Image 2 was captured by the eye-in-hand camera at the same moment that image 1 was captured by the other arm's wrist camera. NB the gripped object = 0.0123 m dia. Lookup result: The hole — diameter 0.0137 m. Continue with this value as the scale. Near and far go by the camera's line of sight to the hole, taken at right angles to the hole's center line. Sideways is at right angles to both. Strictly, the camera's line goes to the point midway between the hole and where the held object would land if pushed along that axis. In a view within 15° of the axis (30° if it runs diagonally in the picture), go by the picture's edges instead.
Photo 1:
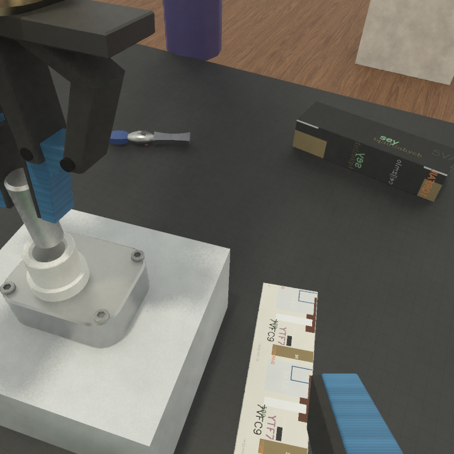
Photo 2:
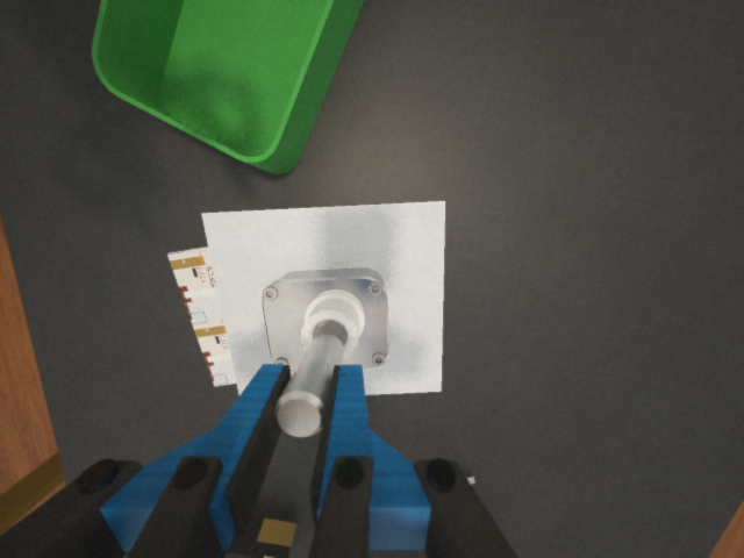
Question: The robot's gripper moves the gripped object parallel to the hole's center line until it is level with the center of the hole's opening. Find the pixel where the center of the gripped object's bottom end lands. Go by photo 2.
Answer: (329, 343)
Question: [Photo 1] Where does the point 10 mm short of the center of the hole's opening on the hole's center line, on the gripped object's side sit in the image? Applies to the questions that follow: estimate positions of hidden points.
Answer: (41, 232)
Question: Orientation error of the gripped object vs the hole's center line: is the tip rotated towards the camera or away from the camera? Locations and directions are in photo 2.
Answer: Away
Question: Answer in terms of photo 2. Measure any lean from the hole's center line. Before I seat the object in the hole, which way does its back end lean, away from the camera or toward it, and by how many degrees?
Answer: Toward the camera, by 3 degrees.
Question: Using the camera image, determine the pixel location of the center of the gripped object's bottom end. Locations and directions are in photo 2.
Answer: (327, 348)
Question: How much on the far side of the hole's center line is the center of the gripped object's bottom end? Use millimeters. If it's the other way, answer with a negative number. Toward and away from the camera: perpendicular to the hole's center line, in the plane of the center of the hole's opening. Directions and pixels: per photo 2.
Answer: 2.5
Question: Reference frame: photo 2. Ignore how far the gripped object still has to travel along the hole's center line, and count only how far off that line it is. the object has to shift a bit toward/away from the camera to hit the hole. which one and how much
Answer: toward, 2.5 mm
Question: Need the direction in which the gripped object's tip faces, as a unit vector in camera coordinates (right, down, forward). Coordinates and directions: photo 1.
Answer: [-0.03, 0.64, 0.77]
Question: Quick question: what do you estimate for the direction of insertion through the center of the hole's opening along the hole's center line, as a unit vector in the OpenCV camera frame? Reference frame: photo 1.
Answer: [-0.03, 0.69, 0.72]
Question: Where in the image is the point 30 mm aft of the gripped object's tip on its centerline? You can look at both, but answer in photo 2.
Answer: (305, 402)
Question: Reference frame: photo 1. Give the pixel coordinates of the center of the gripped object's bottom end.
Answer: (49, 238)
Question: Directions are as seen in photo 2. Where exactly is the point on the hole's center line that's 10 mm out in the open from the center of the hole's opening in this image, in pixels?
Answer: (325, 351)
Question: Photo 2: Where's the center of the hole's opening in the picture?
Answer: (329, 337)
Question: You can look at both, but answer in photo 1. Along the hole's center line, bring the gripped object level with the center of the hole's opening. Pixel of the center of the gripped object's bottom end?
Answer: (52, 244)
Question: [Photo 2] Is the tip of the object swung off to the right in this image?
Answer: Yes.
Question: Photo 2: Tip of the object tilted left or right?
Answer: Right
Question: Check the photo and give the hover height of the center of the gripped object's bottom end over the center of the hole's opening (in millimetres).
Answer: 3.6 mm
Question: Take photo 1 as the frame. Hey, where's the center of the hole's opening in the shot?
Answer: (48, 248)
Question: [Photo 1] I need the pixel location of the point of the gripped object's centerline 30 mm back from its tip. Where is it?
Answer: (26, 188)
